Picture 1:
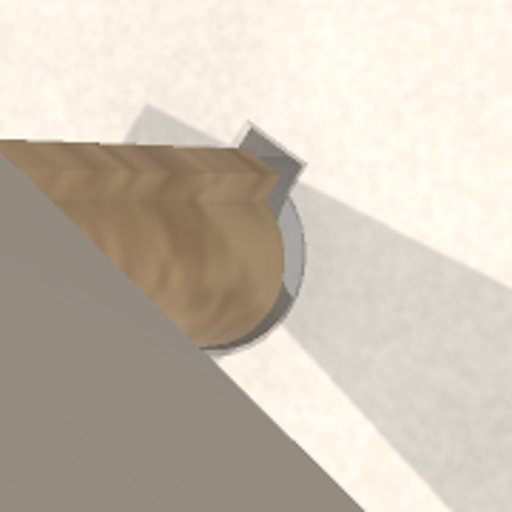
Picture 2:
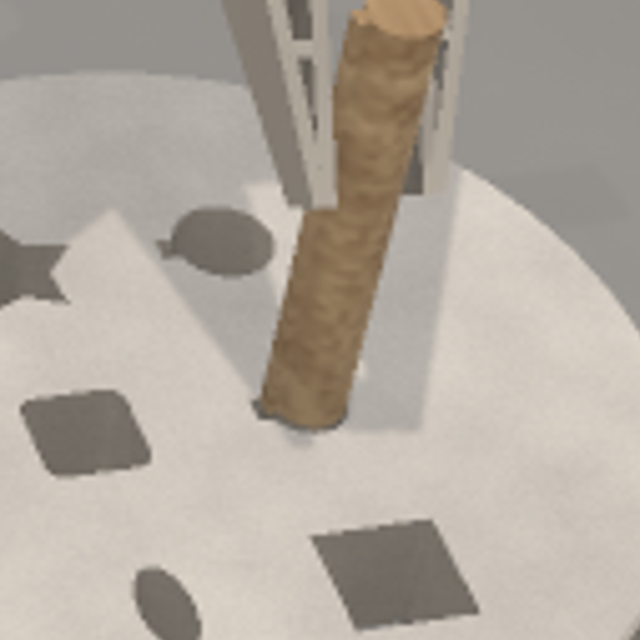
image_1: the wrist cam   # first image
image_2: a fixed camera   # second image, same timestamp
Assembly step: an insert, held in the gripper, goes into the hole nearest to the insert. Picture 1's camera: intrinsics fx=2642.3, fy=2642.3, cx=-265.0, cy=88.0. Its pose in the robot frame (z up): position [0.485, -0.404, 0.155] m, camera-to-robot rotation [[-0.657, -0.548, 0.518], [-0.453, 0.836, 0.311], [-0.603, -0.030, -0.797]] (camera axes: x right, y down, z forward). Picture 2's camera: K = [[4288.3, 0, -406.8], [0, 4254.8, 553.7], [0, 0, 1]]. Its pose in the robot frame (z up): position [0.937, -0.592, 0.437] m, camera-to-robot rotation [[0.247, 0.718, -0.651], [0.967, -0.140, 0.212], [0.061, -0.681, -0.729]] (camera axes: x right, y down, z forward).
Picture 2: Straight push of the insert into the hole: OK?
Yes. It's lined up and straight, so push it straight in.
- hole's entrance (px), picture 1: [208, 251]
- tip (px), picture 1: [203, 257]
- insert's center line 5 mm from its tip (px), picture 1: [165, 259]
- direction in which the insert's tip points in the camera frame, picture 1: [0.60, 0.04, 0.80]
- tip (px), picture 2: [309, 400]
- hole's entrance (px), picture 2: [306, 402]
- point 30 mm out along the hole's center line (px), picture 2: [345, 250]
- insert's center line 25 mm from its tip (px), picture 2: [340, 274]
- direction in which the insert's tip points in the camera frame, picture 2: [-0.05, 0.68, 0.73]
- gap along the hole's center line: 0.02 cm
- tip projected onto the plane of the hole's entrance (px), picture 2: [308, 401]
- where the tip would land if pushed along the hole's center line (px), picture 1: [205, 257]

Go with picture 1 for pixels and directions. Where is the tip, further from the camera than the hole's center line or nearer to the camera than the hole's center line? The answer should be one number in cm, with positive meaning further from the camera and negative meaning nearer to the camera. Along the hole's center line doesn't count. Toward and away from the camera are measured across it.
0.03
